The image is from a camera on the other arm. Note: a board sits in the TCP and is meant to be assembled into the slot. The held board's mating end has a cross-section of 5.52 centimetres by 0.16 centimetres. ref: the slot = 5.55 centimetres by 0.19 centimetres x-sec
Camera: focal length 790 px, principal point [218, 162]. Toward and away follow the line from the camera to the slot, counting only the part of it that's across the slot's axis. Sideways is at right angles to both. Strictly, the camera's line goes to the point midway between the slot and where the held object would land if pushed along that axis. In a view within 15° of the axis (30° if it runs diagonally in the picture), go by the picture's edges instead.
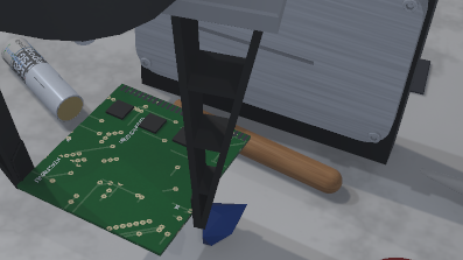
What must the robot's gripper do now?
Swing the board's tail end 6° to the right, pivoting on its leading end. Shift the board 6.5 mm to the right and 4.4 mm nearer to the camera. Then slide it straight in.
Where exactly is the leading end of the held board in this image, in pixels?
[184, 110]
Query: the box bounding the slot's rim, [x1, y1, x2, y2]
[187, 22, 312, 64]
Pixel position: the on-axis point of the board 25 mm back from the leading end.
[149, 149]
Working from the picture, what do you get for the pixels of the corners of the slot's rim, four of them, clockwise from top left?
[187, 22], [312, 61], [312, 64], [187, 26]
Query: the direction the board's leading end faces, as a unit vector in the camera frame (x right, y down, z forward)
[0.47, -0.59, 0.65]
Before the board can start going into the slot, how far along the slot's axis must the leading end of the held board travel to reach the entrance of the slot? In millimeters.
45.0 mm
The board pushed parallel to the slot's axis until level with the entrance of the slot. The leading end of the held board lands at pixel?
[231, 41]
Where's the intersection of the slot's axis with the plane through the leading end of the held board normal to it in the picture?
[203, 113]
